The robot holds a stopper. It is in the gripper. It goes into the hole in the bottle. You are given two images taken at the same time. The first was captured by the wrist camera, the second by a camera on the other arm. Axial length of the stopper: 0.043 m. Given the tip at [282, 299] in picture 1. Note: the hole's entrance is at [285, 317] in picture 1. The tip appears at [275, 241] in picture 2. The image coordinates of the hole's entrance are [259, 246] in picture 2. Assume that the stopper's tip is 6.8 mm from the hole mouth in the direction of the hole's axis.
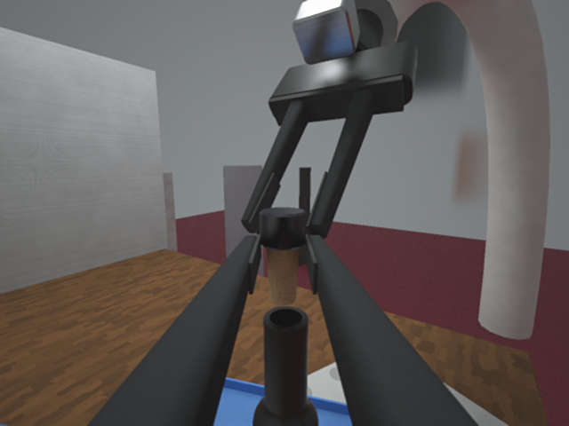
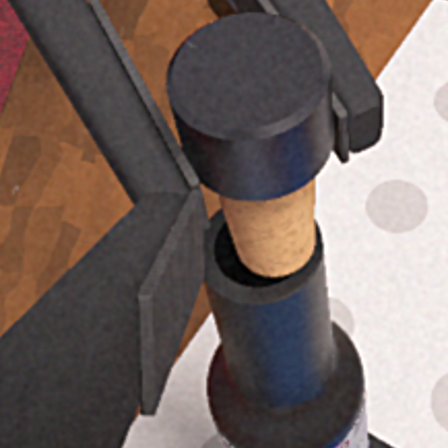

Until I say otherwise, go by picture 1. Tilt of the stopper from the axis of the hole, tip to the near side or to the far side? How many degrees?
0.0 degrees

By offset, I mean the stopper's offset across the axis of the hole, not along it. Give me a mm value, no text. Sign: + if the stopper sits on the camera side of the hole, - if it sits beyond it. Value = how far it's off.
-4.4

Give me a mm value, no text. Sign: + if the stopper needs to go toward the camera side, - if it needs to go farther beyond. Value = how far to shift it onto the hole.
4.4

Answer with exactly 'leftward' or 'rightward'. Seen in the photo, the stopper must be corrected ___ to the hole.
rightward

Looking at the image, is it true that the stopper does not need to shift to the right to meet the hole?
No
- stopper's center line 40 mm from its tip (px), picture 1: [282, 217]
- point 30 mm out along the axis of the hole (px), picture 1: [286, 256]
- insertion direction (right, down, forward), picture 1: [0.00, 0.99, 0.17]
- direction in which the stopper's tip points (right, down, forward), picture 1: [0.00, 0.99, 0.17]
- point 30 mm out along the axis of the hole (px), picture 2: [240, 141]
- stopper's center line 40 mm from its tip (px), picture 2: [250, 85]
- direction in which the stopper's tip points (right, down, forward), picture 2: [0.04, 0.61, 0.79]
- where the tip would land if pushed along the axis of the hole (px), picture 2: [279, 262]
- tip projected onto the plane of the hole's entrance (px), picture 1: [282, 312]

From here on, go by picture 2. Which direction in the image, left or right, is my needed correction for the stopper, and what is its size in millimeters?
Left, 2.7 mm
